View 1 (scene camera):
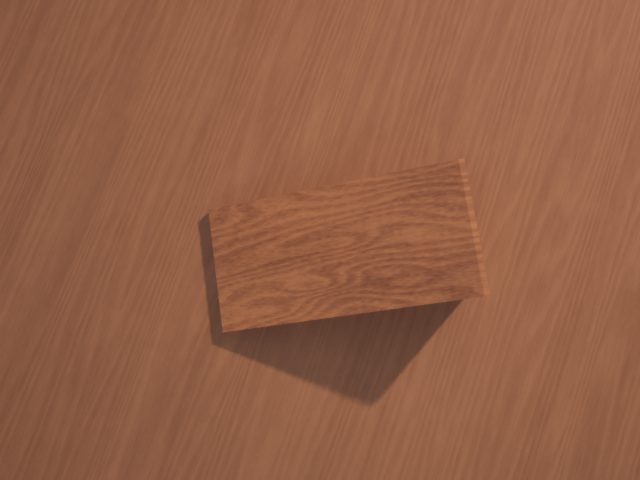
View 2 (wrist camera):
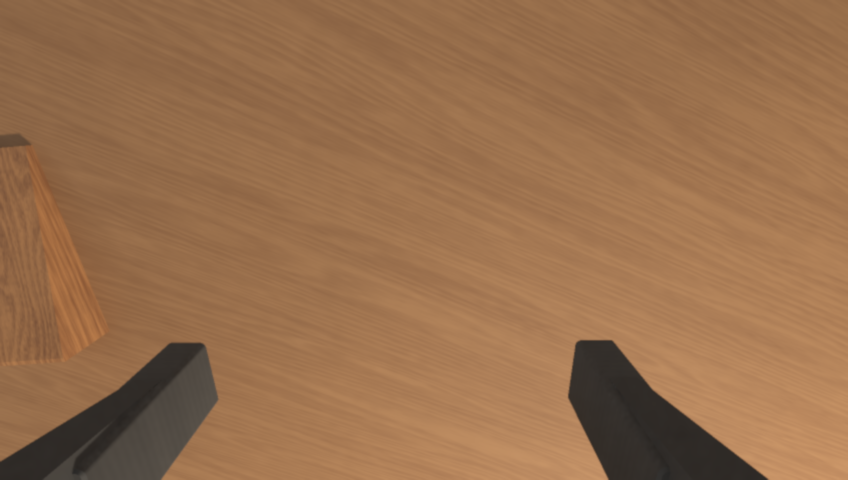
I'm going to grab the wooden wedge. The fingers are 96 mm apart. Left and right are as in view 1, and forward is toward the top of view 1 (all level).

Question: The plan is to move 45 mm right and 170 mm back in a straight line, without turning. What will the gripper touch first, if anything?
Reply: Nothing
